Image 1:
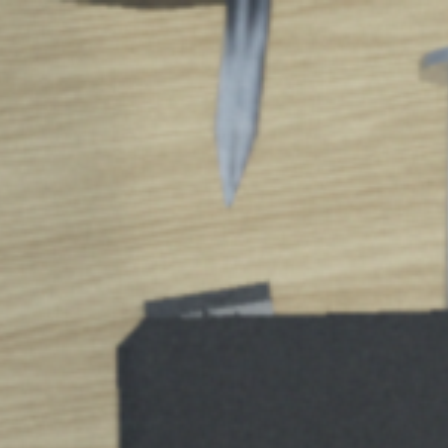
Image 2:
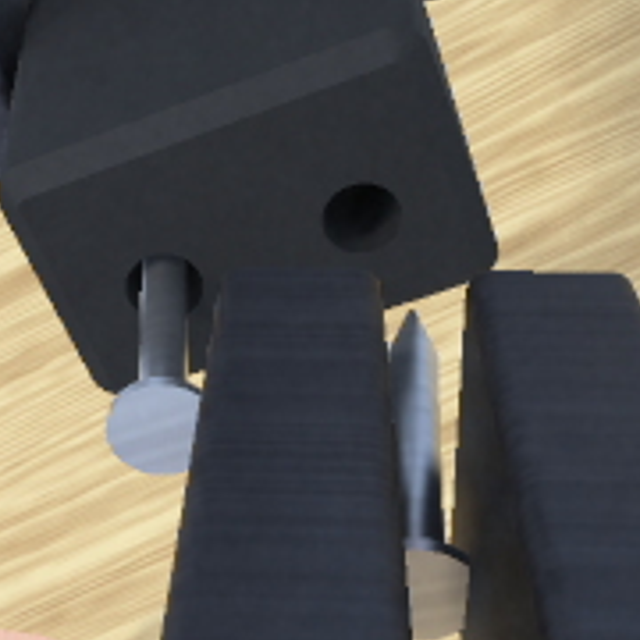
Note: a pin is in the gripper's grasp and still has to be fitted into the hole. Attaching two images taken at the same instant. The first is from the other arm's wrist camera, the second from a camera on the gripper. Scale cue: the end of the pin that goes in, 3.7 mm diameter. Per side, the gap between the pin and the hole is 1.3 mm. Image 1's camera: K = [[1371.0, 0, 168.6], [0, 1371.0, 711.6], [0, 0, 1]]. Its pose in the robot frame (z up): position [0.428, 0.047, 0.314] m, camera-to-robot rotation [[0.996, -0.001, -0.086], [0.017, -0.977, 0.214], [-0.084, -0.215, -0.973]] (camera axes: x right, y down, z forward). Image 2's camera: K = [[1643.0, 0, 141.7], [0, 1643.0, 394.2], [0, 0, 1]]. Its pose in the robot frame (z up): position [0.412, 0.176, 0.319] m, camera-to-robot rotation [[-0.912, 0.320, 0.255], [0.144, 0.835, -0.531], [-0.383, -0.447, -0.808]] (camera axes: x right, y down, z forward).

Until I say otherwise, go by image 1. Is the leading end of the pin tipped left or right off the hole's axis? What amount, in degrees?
left, 7°
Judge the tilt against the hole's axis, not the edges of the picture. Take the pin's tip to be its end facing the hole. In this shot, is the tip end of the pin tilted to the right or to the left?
It's tilted to the left.
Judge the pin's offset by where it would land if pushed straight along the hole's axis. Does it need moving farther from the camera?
No.
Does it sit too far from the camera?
Yes.
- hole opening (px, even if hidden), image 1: (250, 328)
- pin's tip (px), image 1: (227, 206)
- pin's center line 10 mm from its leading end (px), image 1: (242, 72)
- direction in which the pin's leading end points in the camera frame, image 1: [-0.10, 0.98, 0.17]
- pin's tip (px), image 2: (411, 311)
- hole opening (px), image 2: (362, 218)
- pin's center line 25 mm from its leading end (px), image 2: (415, 553)
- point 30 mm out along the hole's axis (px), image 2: (404, 458)
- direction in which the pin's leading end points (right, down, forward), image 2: [0.11, -0.65, 0.76]
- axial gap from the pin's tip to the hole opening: 9.7 mm
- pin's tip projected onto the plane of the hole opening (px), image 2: (397, 243)
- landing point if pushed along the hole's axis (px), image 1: (229, 332)
